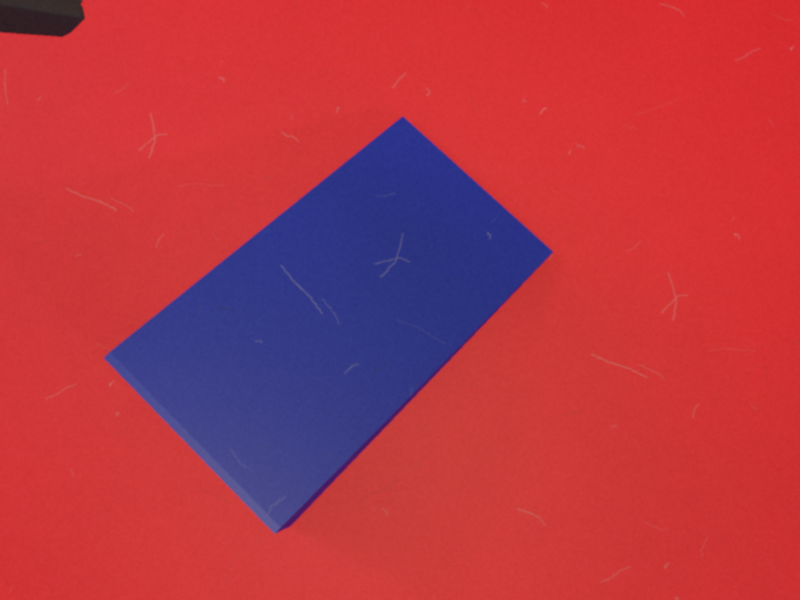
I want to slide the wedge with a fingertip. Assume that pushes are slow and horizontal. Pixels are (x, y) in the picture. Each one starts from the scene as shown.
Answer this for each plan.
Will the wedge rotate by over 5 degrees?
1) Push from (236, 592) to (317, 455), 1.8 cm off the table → Yes.
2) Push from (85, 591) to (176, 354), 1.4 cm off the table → Yes.
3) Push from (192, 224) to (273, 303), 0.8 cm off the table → No.
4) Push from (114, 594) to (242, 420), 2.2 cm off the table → No.
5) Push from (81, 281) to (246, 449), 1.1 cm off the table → Yes.
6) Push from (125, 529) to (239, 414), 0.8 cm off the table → No.
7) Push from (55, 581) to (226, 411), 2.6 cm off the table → No.
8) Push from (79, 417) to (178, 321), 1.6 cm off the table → Yes.
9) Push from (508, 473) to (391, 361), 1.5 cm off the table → Yes.
